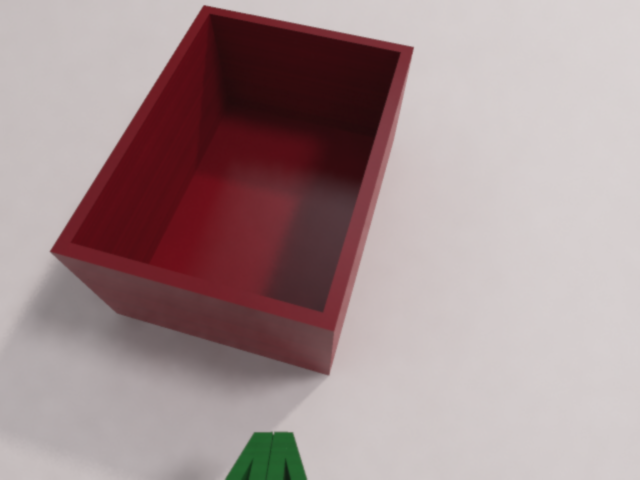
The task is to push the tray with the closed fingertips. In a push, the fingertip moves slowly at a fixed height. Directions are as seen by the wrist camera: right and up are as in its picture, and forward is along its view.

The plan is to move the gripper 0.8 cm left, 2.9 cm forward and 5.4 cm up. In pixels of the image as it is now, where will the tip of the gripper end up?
(255, 219)

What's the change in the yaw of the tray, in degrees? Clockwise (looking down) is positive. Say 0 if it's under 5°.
0

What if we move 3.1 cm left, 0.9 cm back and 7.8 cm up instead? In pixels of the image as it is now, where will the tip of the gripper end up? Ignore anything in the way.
(127, 103)
